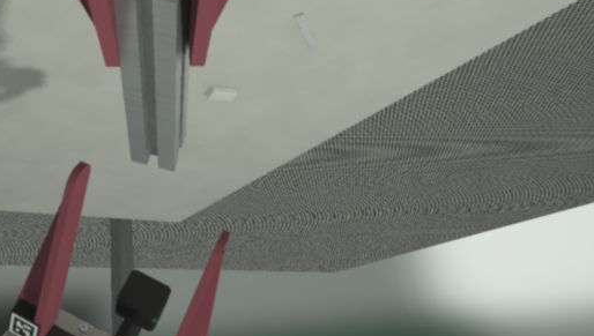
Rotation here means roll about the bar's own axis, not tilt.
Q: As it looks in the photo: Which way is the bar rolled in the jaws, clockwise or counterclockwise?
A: Clockwise
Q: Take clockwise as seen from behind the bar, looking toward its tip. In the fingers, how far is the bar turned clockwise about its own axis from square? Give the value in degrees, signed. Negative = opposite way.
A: 17
